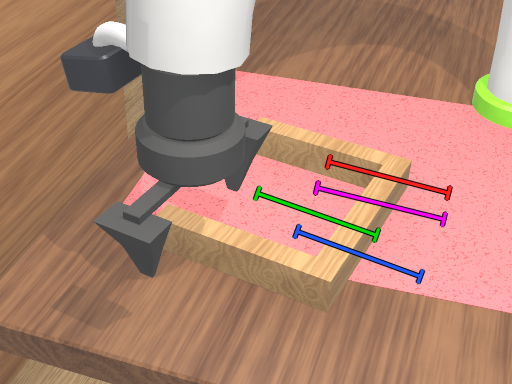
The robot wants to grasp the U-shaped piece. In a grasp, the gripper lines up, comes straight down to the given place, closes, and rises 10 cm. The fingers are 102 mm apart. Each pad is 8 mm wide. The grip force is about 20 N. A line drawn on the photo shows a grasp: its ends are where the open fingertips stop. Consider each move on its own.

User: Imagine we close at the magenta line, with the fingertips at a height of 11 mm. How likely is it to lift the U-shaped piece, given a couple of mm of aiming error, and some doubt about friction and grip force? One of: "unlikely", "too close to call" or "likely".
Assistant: likely

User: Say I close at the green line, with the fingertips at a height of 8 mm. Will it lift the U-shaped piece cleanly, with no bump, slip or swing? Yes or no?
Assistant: Yes
